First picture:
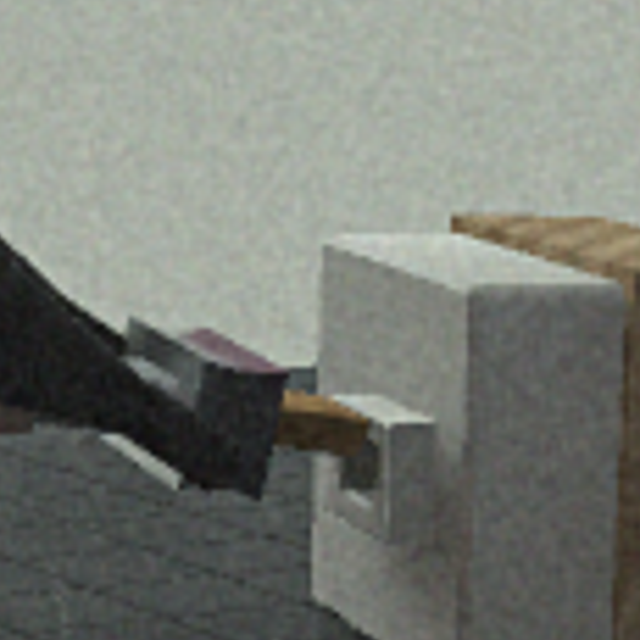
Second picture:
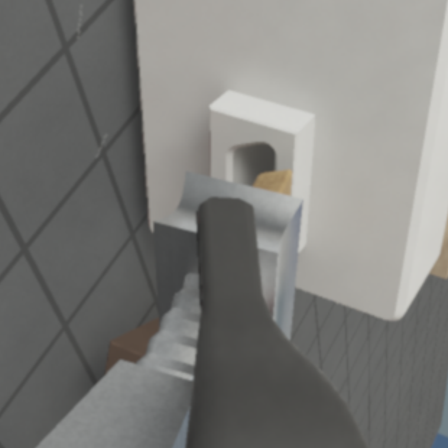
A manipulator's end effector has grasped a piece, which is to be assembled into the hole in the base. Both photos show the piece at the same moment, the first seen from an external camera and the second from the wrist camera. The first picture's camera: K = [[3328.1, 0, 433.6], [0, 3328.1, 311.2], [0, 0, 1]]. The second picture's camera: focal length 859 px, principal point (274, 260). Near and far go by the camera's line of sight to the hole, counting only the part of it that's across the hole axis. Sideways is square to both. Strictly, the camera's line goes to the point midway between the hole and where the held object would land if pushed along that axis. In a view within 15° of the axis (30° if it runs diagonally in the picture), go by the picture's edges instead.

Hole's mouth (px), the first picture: (356, 467)
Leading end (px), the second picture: (273, 203)
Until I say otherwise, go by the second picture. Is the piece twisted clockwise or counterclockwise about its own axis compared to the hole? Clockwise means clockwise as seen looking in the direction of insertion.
Clockwise
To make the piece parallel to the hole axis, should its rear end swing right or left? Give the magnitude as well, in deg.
10° left
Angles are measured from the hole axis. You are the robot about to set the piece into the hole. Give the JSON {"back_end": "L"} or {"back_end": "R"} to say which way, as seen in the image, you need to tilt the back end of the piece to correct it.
{"back_end": "L"}
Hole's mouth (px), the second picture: (250, 188)
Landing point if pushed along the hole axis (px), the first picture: (358, 429)
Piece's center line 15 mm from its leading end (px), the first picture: (252, 415)
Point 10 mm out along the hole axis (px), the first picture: (291, 469)
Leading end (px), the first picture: (346, 429)
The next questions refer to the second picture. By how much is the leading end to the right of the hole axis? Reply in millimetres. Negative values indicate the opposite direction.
+4.9
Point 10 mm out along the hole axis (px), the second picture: (223, 216)
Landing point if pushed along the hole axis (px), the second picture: (278, 198)
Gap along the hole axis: 1.8 mm
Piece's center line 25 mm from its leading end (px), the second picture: (226, 296)
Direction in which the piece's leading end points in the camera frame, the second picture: [0.30, -0.64, 0.70]
